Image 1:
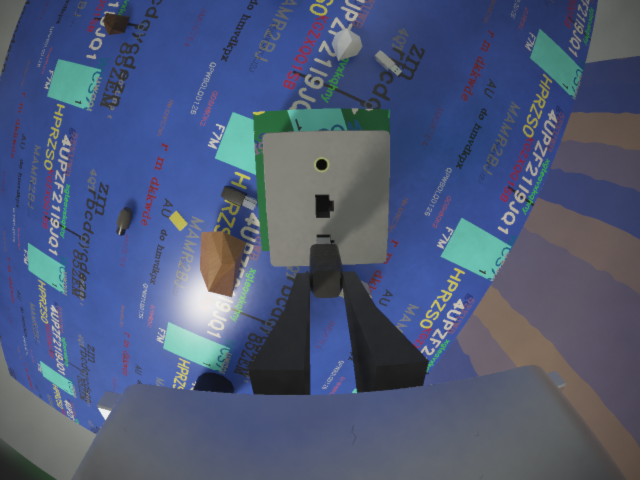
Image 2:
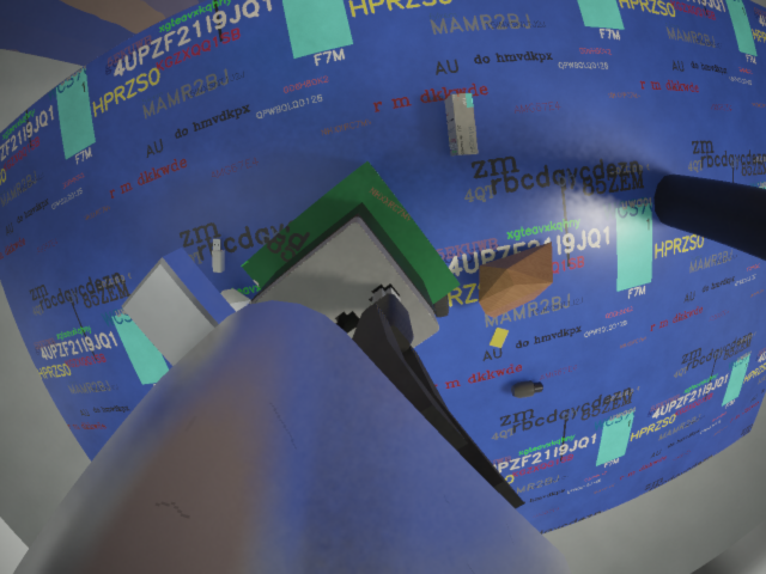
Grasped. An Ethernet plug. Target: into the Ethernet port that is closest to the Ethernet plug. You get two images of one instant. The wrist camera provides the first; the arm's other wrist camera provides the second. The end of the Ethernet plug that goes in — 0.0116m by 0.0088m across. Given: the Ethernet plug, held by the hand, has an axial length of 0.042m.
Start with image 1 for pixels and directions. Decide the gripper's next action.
It's lined up and straight, so slide it straight in.
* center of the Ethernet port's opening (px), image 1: (323, 245)
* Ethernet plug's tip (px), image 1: (323, 247)
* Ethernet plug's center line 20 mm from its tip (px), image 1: (324, 262)
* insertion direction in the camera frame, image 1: [-0.02, -0.32, 0.95]
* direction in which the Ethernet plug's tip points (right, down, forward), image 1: [-0.02, -0.32, 0.95]
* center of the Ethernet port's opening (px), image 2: (384, 297)
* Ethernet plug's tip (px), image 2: (384, 300)
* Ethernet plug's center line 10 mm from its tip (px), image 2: (385, 309)
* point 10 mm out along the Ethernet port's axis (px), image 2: (384, 305)
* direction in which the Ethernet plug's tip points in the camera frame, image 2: [-0.02, -0.32, 0.95]
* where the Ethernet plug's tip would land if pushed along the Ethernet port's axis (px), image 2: (384, 297)
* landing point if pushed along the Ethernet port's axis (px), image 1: (323, 245)
